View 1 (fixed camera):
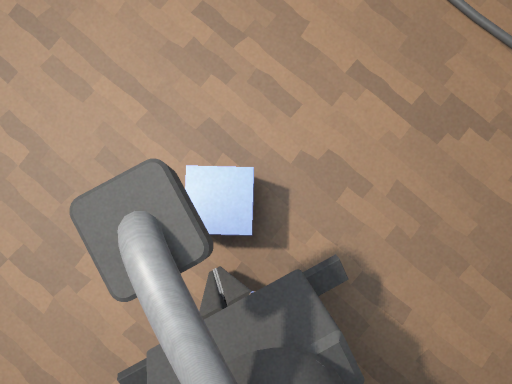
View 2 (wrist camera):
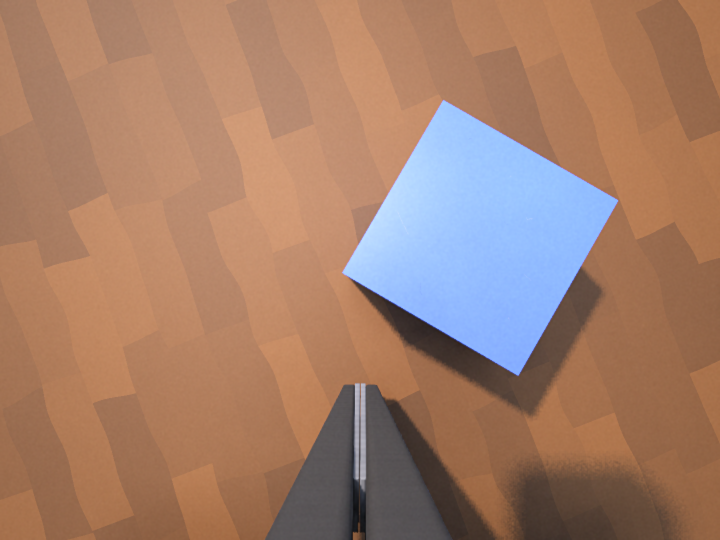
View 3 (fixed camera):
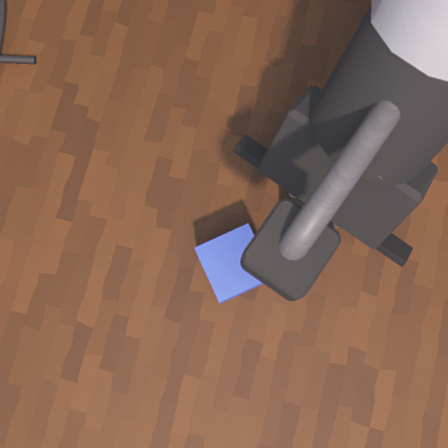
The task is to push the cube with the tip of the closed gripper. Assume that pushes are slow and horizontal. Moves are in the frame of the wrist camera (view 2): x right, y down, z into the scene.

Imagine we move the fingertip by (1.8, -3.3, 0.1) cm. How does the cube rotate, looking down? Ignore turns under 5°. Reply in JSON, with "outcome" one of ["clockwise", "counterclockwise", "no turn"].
{"outcome": "no turn"}
